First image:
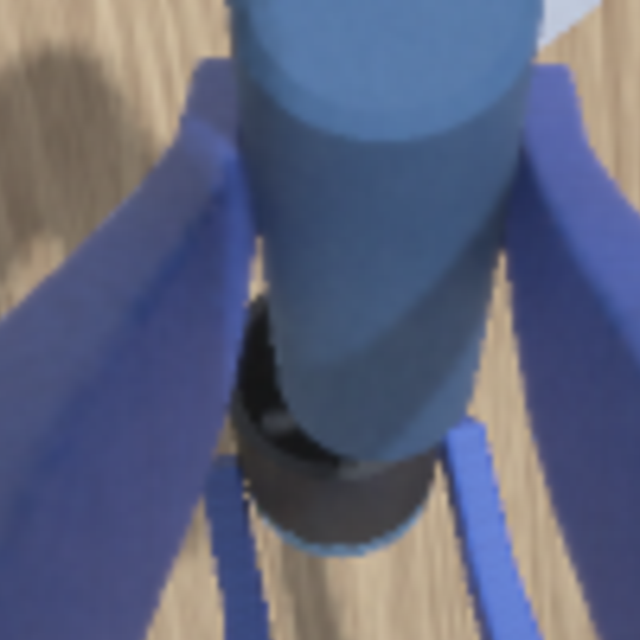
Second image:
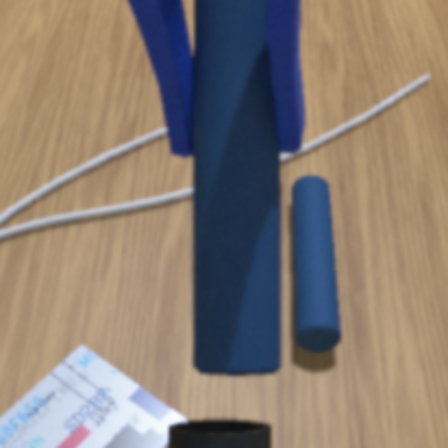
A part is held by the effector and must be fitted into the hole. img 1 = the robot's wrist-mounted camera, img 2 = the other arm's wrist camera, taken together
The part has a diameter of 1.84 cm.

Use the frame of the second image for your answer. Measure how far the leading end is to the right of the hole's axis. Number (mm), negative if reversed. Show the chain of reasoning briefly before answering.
Leading end at x=237, y=372, hole at x=219, y=426
Gap along the axis ≈ 11.7 mm
Pushed straight in, it lands at x=236, y=428
Its miss has a component of 17.4 px to the right
Scale that way ≈ 4.77 px/mm
Offset = 17.4 / 4.77 = 3.6 mm
Answer: 3.6

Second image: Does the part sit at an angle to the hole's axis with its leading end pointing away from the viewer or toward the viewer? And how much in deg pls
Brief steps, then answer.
Leading end at x=237, y=372
50 mm back along its center line: x=236, y=134
If it were straight, that would be at x=236, y=134
The difference has a component of 0.0 px toward the viewer
At about 1.05 px/mm, that's 0.0 / 1.05 = 0.0 mm
Its rear end leans asin(0.0 / 50) = 0° that way
Answer: 0°

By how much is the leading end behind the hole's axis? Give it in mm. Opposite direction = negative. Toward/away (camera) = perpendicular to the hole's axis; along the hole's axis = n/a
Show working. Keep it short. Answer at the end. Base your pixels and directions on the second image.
The second image: leading end at x=237, y=372, hole at x=219, y=426
The first image: leading end at x=377, y=370, hole at x=334, y=372
Let g be the gap along the axis, d the offset away from the second image's camera, and s the offset to the right in the second image
s ≈ 3.6 mm
In the second image it looks 11.1 mm out along the axis: 0.99 g + 0.15 d = 11.1
In the first image it looks 0.0 mm out along the axis: 0.24 g + 0.96 d + 0.12 s = 0.0
Solving: g = 11.7 mm, d = -3.4 mm
Answer: -3.4
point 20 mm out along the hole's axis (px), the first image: x=331, y=320
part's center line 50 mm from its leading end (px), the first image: x=380, y=209
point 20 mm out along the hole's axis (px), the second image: x=219, y=332
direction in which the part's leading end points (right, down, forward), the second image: [0.00, 1.00, -0.01]
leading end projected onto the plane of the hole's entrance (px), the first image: x=377, y=398

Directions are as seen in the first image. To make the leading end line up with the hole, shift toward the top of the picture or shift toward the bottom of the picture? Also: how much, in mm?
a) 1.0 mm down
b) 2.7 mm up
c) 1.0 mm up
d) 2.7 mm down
b

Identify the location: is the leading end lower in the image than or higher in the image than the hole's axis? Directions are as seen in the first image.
lower
